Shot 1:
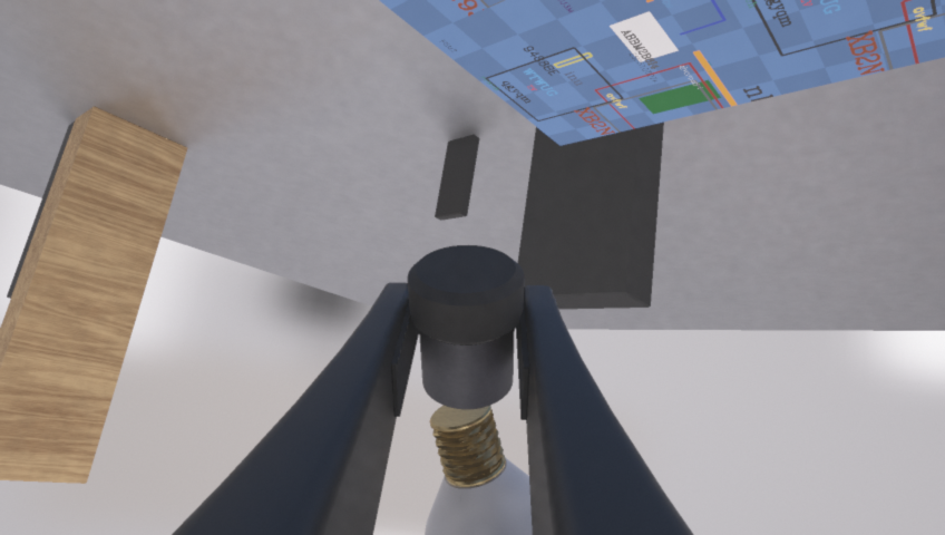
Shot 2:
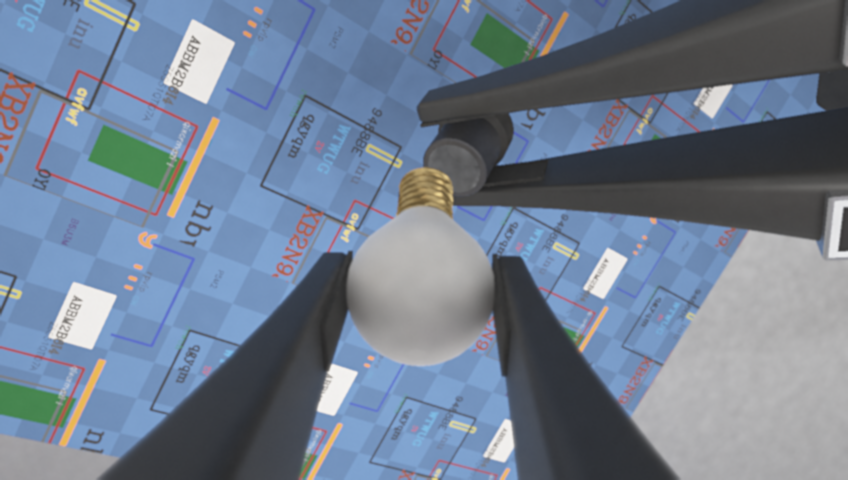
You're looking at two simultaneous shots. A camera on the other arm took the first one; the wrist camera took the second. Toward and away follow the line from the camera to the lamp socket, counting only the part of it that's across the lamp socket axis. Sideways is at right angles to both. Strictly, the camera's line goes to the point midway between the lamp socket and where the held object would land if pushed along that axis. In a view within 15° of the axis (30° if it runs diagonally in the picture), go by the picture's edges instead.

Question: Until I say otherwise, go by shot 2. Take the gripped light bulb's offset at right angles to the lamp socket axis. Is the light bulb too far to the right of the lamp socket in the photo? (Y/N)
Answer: N
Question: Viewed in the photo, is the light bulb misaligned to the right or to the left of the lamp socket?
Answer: Left
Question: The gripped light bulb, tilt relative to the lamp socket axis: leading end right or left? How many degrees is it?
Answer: 20° left
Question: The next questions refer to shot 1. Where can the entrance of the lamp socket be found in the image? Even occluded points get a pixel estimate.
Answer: x=467, y=380
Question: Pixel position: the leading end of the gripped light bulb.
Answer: x=459, y=411
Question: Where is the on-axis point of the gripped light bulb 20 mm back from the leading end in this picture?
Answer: x=482, y=493
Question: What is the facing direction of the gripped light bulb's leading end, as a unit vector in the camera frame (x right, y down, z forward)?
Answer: [-0.24, -0.95, -0.21]
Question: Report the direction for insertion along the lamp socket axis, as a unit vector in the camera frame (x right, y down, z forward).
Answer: [-0.01, -0.88, -0.48]
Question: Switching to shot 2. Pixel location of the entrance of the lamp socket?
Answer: x=453, y=169
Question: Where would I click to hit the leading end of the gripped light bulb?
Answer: x=426, y=186
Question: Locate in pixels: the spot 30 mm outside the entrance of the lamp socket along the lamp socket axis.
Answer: x=411, y=237
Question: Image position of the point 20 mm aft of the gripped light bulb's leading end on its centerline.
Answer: x=422, y=246
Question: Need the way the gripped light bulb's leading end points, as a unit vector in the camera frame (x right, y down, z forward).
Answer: [0.04, -0.75, 0.66]
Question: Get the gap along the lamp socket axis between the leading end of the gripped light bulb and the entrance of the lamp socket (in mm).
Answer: 11
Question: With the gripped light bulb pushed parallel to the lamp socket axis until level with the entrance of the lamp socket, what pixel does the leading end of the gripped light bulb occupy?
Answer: x=440, y=163
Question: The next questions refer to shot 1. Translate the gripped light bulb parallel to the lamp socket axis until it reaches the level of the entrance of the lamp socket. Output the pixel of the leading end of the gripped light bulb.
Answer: x=458, y=369
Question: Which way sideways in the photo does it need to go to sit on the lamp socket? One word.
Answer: right
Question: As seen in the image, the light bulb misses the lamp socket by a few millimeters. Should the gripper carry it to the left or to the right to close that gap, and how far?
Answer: To the right, 2 mm
